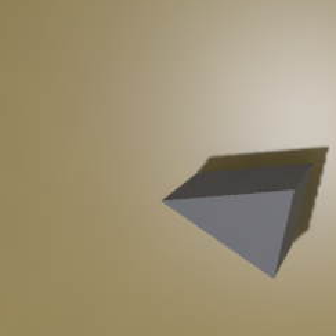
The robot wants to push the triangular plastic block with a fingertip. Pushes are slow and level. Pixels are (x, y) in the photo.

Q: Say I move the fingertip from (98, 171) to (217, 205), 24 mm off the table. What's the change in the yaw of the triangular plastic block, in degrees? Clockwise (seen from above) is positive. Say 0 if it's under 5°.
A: 0
